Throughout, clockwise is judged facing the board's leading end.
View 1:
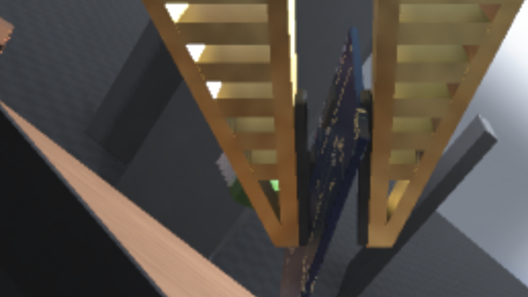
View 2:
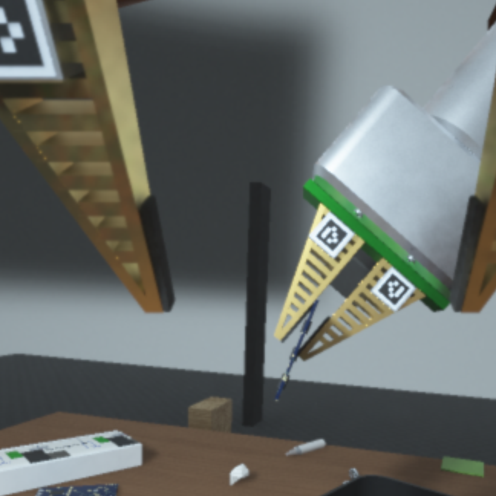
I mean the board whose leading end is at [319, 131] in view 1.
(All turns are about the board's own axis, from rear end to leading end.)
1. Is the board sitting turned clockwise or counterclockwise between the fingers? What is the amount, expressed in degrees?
counterclockwise, 18°
